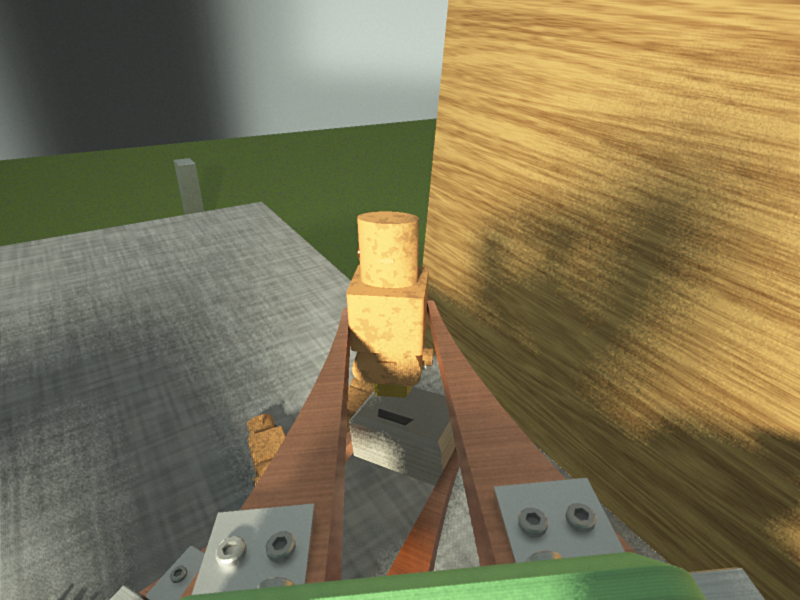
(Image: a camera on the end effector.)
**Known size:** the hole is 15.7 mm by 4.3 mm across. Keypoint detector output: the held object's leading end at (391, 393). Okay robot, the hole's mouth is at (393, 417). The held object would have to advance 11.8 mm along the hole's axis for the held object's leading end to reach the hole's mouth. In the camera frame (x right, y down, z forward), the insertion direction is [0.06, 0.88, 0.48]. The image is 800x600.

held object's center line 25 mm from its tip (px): (390, 339)
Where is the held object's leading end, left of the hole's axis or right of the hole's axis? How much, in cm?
0.00 cm
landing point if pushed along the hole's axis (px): (393, 417)
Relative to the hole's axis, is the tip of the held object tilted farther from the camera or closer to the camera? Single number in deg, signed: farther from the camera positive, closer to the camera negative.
1.8
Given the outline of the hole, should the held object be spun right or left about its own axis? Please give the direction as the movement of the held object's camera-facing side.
left
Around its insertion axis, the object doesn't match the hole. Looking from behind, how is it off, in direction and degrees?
Counter-clockwise by 20.4°
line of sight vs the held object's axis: 48.3°
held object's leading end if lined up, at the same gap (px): (391, 393)
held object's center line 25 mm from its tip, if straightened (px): (386, 338)
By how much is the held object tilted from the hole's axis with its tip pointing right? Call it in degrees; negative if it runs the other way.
-3.0
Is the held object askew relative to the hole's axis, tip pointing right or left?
left
